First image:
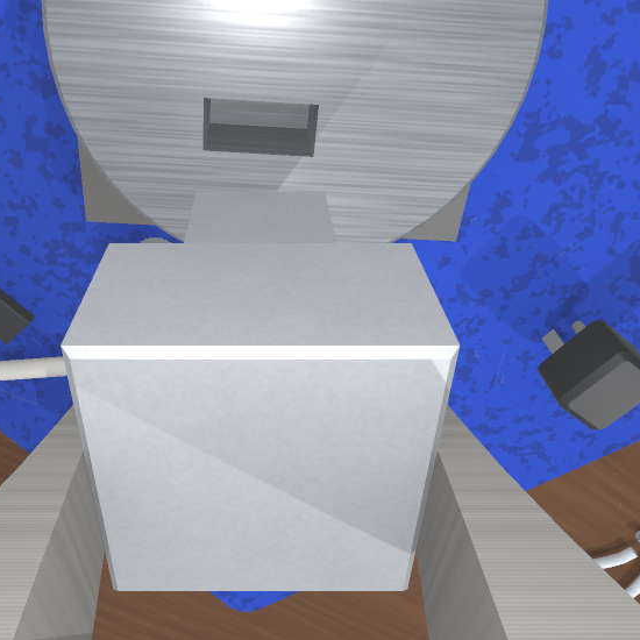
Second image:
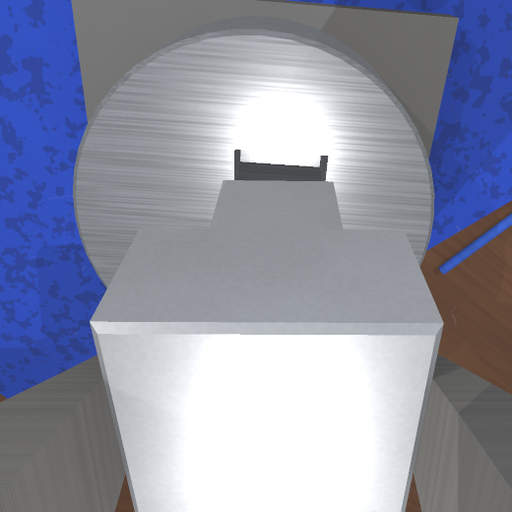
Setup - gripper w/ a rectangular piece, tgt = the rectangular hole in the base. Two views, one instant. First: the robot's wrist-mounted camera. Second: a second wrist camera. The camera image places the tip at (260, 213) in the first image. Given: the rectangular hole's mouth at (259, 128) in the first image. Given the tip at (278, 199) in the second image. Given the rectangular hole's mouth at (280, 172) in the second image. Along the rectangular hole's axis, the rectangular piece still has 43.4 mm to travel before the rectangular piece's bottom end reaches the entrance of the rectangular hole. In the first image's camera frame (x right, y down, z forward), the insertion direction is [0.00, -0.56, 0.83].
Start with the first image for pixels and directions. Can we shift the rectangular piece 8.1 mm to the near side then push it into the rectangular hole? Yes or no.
No. Twist the rectangular piece 3° clockwise, as seen from its rear end. Then make that move, and push it straight in.
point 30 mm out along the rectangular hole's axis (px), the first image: (259, 161)
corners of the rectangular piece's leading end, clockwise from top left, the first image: (202, 194), (318, 194), (316, 231), (204, 231)
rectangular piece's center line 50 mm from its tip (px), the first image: (260, 328)
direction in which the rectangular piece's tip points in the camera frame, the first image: [0.00, -0.56, 0.83]
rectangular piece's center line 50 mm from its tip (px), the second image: (274, 300)
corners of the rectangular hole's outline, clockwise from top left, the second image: (234, 149), (328, 155), (323, 195), (234, 189)
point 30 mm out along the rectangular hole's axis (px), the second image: (279, 207)
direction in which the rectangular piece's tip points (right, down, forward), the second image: [-0.02, -0.54, 0.84]
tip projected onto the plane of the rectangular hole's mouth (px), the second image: (280, 150)
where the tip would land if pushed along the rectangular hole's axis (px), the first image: (260, 156)
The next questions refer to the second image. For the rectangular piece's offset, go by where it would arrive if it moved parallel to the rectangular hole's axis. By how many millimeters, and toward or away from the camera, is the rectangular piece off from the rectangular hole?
8.1 mm toward the camera.
